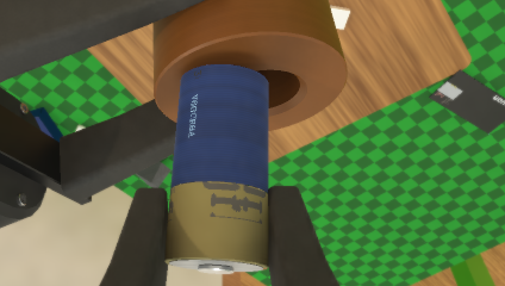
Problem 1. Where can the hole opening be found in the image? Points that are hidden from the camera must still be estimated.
(260, 95)
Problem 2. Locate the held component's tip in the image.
(224, 83)
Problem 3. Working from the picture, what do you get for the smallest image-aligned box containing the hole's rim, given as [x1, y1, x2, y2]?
[219, 73, 300, 115]
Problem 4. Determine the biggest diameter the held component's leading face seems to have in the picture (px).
88
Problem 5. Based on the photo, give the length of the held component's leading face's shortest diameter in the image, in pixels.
37
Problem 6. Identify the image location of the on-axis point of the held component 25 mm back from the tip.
(220, 166)
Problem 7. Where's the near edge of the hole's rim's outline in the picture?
(258, 74)
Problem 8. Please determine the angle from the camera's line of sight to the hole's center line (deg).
60
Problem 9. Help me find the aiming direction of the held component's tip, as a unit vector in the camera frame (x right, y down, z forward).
[0.05, -0.87, 0.49]
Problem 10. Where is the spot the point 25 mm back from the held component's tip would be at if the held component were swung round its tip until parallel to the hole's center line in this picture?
(233, 162)
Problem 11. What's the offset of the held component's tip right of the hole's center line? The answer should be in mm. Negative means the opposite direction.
-10
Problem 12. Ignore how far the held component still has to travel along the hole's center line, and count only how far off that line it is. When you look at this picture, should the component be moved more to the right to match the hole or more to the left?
right
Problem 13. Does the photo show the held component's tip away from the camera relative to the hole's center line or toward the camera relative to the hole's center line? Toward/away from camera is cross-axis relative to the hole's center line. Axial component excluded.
toward
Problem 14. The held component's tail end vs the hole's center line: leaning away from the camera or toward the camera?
away
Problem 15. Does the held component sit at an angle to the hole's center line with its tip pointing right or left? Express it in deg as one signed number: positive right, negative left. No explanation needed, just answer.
8
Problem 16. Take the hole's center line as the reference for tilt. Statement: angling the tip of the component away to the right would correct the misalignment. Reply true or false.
false
